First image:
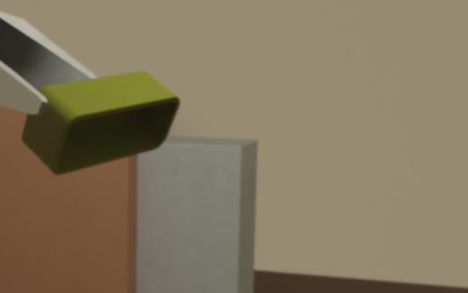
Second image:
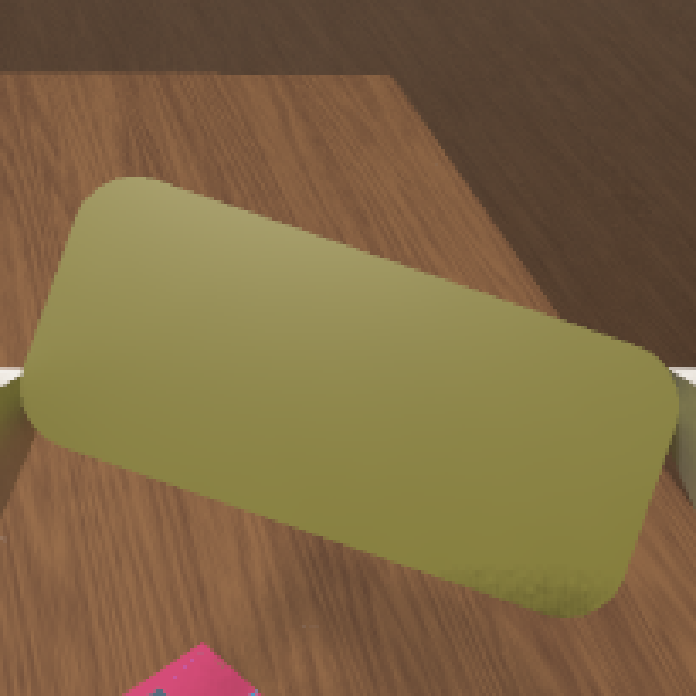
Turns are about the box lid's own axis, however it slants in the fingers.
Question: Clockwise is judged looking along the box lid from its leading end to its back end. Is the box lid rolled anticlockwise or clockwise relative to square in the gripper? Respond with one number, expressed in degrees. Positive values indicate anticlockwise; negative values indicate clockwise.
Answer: +19

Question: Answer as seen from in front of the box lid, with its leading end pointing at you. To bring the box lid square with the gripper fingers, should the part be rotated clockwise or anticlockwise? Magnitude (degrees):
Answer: 19° clockwise

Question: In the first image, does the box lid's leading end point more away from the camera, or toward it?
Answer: Toward

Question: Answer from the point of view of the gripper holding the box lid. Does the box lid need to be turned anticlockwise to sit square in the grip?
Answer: Yes
